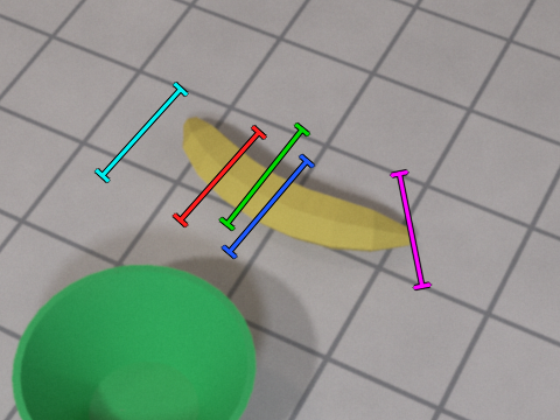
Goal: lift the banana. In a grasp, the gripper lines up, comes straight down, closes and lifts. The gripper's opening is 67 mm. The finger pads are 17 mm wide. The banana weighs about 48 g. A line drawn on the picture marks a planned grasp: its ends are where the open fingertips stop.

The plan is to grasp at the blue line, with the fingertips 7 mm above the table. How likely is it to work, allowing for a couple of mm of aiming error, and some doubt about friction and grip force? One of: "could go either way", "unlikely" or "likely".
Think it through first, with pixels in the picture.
Open fingertips: [229, 251] and [306, 161]
Way in: clear.
The fingers overlap it by 17 mm from their tips.
Width at the pads: 27 mm
Once gripped, the pads press on it head-on.
Weight: about 48 g
Center of mass: [276, 194], 5 mm horizontally from the middle of where it's gripped
The pads can hold that.
Answer: likely
